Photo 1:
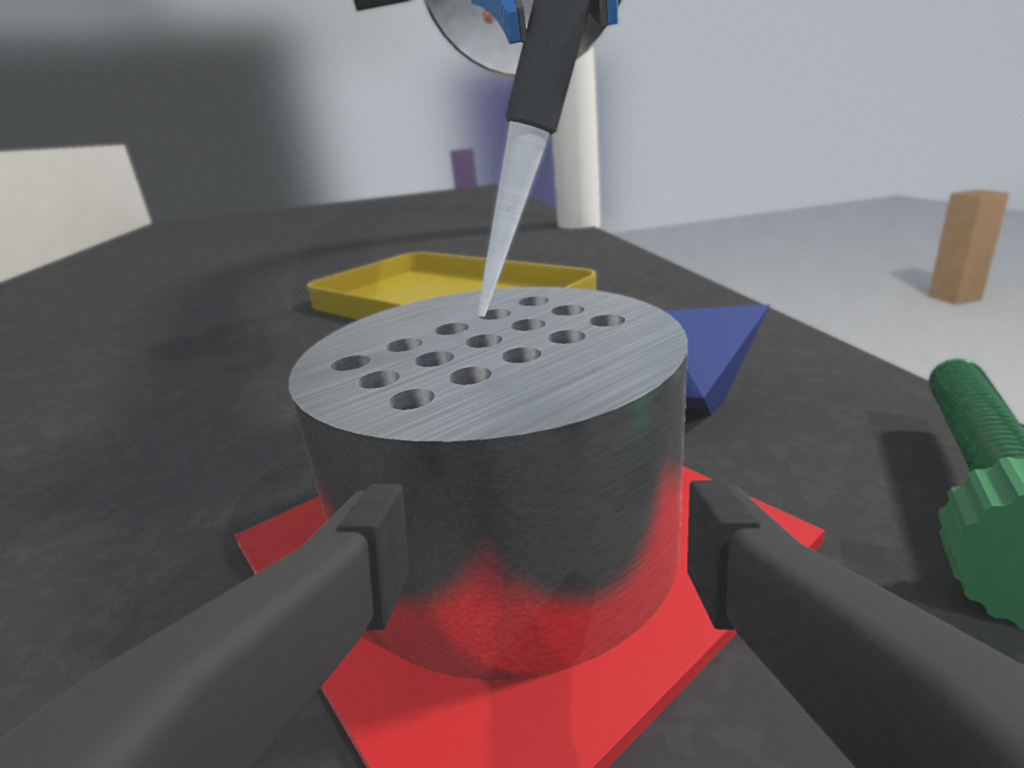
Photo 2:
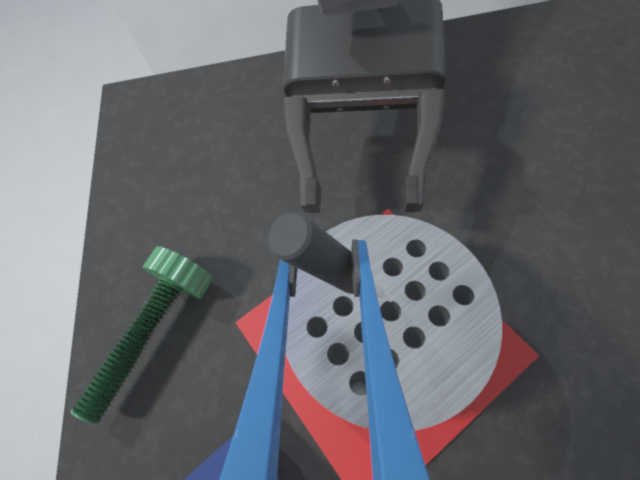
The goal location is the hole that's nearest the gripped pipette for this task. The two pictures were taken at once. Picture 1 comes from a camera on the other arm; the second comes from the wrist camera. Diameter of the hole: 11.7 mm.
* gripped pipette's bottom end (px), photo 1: (481,315)
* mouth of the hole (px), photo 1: (483,340)
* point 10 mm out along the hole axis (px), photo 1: (480,310)
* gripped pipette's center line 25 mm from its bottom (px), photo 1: (502,232)
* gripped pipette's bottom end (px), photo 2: (390,299)
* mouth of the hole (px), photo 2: (390,310)
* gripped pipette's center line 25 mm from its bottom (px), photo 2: (376,290)
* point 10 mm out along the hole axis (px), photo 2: (391,305)
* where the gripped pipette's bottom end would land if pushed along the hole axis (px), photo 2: (389,304)
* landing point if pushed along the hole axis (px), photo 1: (484,344)

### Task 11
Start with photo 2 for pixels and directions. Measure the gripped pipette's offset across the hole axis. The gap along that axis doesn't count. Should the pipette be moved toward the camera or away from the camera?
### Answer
toward the camera

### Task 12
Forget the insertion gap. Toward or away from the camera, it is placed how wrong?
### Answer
Too far away from the camera

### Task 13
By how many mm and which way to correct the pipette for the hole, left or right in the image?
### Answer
1.5 mm right

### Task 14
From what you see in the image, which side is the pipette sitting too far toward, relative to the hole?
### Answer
The left

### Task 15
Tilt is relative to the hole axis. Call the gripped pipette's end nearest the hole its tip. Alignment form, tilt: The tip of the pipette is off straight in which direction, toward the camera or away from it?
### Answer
The tip is off straight by 13° away from the camera.

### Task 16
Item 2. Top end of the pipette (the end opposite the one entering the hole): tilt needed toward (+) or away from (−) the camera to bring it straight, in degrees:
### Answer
-13°
